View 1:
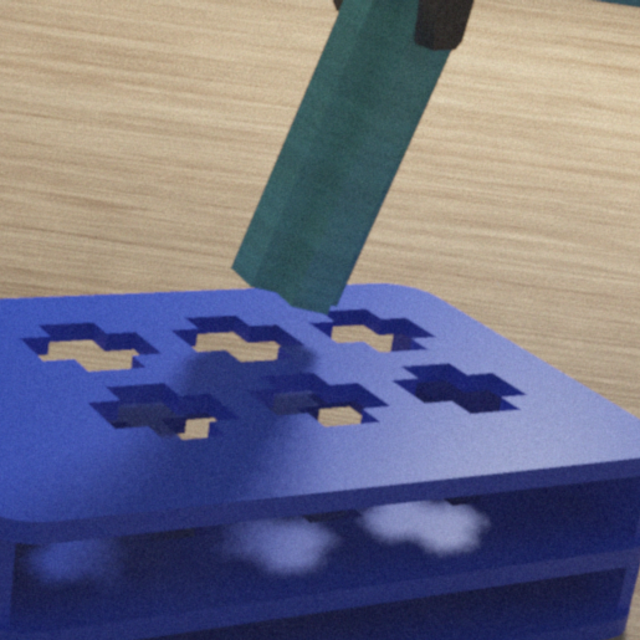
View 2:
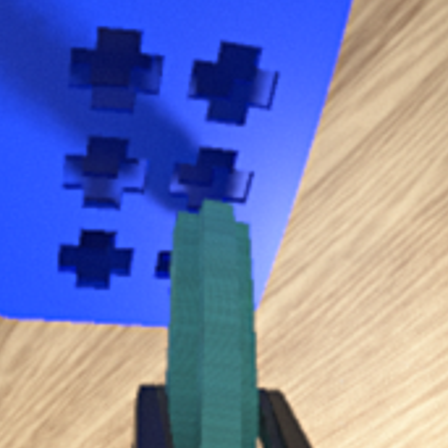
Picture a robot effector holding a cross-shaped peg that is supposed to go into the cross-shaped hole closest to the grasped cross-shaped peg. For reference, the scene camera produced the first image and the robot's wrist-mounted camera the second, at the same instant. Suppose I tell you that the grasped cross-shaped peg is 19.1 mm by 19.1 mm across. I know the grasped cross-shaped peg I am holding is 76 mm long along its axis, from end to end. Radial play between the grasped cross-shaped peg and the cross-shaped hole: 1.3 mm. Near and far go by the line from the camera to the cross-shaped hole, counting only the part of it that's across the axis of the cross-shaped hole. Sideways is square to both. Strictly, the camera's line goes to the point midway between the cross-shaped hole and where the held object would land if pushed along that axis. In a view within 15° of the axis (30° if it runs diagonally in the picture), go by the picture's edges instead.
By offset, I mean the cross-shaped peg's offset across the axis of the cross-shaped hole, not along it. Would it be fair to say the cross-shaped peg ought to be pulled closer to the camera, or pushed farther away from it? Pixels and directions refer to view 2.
pulled

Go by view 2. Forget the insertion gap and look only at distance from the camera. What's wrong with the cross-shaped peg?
Too far from the camera.

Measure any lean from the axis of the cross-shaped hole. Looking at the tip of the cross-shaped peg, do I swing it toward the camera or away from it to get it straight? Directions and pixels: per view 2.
Away

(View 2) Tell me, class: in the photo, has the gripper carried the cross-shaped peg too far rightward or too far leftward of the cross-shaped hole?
It has carried it too far leftward.

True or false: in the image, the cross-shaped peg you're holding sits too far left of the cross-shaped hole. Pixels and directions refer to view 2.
True

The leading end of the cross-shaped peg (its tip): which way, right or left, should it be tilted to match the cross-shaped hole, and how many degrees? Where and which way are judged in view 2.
Left, 11°

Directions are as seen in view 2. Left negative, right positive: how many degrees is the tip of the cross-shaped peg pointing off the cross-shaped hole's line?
11°

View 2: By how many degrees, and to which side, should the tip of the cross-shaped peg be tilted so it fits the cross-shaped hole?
11° to the left
